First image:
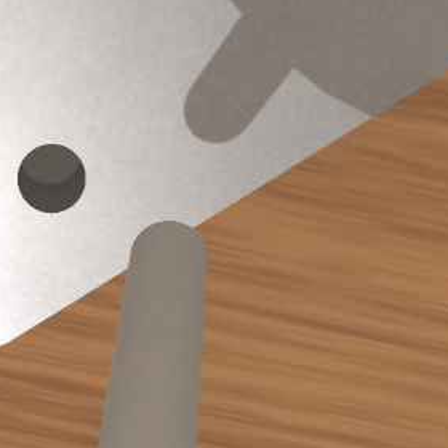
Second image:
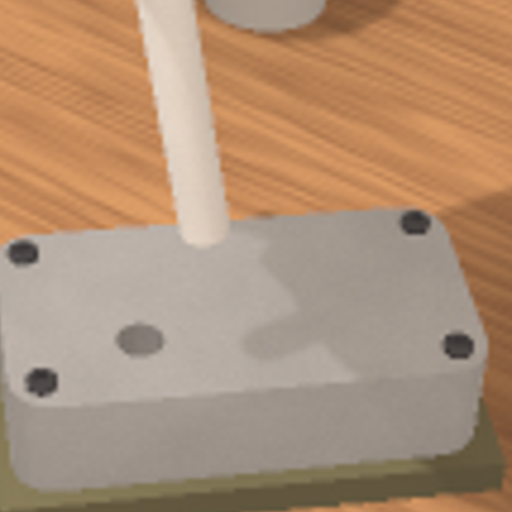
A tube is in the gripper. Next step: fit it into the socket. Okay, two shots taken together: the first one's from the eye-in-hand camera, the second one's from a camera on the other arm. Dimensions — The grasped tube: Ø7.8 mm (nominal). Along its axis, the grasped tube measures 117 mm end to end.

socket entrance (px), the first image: (51, 178)
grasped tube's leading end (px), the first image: (168, 257)
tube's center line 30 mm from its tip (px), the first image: (153, 393)
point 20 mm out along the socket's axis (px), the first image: (54, 220)
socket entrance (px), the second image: (139, 340)
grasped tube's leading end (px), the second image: (205, 228)
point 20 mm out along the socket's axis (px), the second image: (141, 249)
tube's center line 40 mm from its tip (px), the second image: (169, 24)
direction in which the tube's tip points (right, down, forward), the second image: [0.11, 0.68, 0.73]
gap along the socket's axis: 29.6 mm
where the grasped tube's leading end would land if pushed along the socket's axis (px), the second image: (199, 366)
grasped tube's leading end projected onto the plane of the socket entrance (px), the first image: (148, 190)
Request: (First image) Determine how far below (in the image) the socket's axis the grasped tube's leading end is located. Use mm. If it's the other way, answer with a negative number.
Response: 1.4
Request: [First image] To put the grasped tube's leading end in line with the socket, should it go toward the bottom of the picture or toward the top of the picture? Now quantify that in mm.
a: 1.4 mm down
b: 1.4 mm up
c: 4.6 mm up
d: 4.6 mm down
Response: b
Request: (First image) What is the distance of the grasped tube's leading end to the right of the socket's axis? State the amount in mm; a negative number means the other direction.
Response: 11.5
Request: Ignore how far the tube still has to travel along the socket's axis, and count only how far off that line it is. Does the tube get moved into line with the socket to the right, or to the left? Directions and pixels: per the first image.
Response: left
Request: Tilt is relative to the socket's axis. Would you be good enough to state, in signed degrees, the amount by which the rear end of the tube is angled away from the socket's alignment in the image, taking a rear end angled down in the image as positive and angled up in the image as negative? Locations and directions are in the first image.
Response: +7°
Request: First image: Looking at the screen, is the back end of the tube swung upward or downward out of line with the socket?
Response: downward
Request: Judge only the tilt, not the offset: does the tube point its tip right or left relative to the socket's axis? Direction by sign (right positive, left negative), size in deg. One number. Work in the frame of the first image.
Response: 7
